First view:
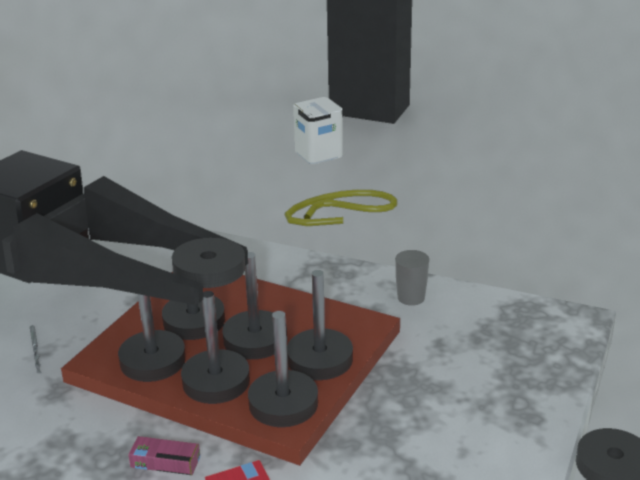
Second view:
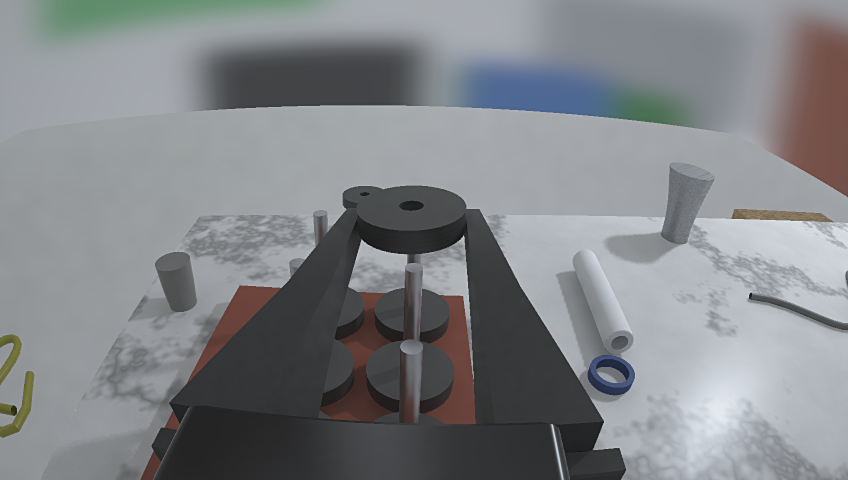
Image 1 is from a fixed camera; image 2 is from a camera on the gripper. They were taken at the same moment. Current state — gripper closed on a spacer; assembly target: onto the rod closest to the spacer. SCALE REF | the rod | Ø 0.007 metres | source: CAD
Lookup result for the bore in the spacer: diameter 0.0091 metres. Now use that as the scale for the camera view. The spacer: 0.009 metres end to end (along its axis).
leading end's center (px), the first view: (209, 269)
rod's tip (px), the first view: (207, 294)
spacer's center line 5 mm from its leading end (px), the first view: (208, 261)
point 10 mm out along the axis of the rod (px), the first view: (206, 279)
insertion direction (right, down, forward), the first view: [0.02, 0.85, 0.52]
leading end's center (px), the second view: (411, 227)
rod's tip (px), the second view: (414, 267)
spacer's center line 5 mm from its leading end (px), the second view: (411, 215)
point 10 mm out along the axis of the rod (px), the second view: (415, 245)
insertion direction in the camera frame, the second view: [-0.04, 0.88, 0.47]
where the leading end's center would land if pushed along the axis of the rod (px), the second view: (410, 265)
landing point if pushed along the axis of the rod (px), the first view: (211, 293)

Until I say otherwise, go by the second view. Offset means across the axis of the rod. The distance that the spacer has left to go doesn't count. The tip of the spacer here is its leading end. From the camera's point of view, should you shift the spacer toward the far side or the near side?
The near side

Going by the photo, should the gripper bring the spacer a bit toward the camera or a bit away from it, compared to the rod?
A bit toward the camera, 1.6 mm.

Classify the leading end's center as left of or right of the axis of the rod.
left

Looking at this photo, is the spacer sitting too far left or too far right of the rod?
It's sitting too far left.

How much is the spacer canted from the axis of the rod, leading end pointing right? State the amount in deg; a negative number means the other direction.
3

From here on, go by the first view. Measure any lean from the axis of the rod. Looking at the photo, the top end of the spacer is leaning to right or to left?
right

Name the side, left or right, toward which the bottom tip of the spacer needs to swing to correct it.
right

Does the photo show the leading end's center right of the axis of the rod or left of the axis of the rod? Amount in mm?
right, 2.1 mm
